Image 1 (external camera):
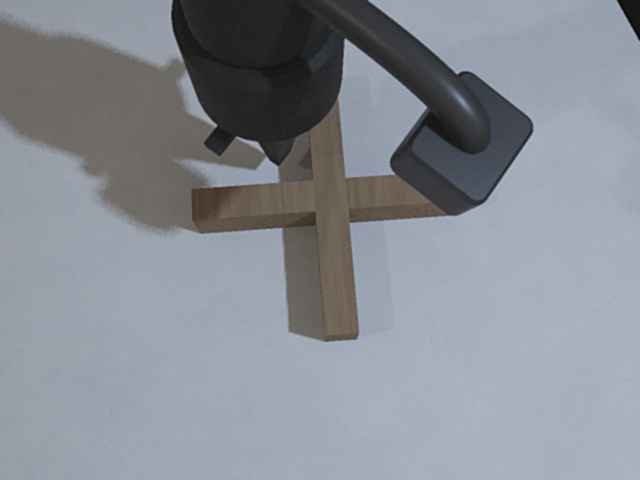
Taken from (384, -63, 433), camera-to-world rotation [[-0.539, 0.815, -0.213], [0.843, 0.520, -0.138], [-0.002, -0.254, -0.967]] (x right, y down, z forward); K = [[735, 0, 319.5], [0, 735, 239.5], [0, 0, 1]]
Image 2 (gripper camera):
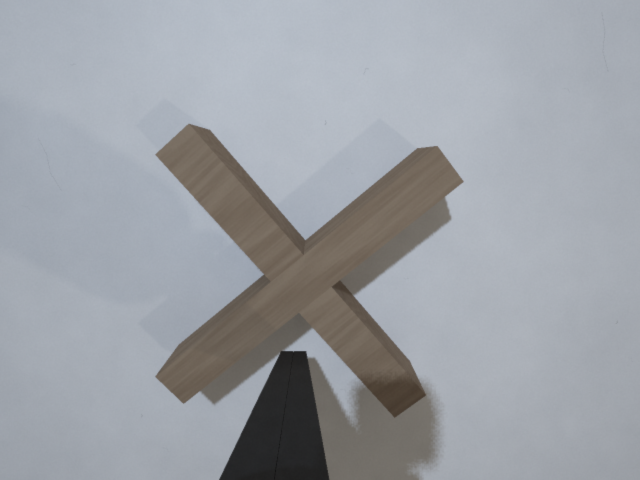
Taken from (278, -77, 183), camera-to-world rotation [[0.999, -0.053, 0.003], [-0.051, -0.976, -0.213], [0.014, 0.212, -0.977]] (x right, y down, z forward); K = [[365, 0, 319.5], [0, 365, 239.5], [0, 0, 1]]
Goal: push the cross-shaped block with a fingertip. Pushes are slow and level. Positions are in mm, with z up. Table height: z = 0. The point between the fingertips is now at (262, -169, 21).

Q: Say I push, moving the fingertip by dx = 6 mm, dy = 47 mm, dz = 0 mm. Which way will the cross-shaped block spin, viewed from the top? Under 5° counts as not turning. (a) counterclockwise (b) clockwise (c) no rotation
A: c

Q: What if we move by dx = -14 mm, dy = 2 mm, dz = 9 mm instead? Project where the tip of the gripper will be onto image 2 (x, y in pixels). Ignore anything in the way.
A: (262, 364)

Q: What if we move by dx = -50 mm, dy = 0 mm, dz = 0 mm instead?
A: (190, 361)

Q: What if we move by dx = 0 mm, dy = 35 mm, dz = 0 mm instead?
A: (288, 287)
